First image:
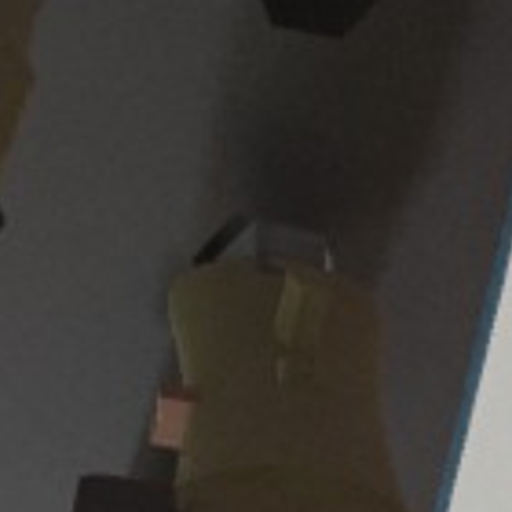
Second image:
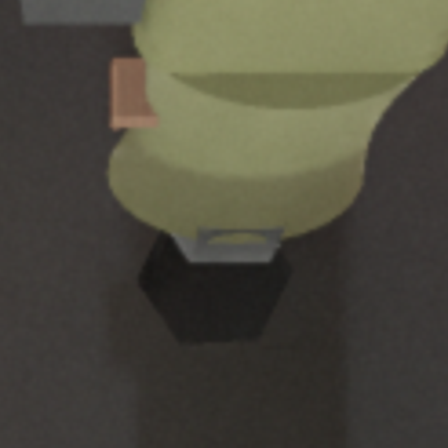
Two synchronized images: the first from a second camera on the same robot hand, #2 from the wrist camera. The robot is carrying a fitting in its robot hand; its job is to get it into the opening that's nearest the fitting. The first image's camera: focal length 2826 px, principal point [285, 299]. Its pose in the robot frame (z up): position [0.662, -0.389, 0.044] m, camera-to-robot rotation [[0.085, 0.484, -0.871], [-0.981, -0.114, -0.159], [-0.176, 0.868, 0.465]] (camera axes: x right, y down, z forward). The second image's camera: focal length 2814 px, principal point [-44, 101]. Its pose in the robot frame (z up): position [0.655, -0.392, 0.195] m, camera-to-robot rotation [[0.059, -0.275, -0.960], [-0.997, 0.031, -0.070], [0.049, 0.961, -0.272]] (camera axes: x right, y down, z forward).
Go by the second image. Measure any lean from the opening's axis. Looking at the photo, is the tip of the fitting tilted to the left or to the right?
To the left.

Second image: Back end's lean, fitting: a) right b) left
a

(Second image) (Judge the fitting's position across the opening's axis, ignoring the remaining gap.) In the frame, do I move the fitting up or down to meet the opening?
down

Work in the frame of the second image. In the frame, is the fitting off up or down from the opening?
up

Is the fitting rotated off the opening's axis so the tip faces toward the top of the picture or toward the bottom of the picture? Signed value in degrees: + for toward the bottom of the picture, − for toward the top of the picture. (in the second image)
1

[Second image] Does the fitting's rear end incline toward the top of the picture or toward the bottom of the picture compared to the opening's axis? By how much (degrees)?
1 deg up

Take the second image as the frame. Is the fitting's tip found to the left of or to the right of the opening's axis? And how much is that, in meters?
0.001 m right

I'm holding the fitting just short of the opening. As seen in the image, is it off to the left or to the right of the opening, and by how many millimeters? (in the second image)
To the right, 1 mm

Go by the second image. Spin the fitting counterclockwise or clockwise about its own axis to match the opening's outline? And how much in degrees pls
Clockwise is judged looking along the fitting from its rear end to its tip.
2 deg counterclockwise

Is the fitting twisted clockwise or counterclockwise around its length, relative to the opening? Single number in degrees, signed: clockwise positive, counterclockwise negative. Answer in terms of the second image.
2
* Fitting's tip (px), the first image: [274, 277]
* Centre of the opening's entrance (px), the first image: [259, 271]
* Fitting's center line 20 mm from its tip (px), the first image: [284, 399]
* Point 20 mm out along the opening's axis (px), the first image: [239, 388]
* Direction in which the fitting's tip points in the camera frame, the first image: [-0.04, -0.46, 0.89]
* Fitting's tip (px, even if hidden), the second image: [226, 197]
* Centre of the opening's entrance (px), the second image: [214, 274]
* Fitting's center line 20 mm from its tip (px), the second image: [257, 116]
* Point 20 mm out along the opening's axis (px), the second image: [211, 212]
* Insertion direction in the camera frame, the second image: [0.10, 0.27, 0.96]
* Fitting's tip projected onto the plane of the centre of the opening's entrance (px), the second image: [226, 222]
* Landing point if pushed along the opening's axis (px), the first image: [281, 234]
